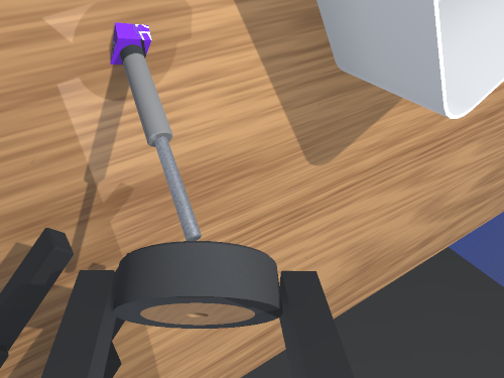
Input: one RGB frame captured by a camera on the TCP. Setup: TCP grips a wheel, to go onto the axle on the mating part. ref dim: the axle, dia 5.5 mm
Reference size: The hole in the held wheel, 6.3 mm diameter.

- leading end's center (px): (197, 266)
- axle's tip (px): (194, 239)
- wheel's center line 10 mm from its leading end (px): (197, 302)
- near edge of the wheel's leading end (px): (189, 239)
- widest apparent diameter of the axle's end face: 16 px
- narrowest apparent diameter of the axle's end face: 5 px
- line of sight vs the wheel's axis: 75°
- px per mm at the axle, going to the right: 3.0
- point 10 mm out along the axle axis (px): (204, 269)
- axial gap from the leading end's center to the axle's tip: 10.0 mm
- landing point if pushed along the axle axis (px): (187, 235)
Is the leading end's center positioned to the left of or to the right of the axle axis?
left
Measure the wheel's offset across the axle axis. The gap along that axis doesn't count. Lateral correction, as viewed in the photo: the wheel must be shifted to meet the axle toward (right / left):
Right
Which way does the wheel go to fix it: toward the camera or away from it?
Away from the camera, 7.0 mm.
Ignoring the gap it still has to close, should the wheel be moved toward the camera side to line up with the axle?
No
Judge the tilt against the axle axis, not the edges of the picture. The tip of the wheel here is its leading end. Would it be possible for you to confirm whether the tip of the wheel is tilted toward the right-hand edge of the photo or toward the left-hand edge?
It is tilted toward the right-hand edge.
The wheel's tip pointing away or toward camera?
away
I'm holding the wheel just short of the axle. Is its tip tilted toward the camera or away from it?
Away from the camera.
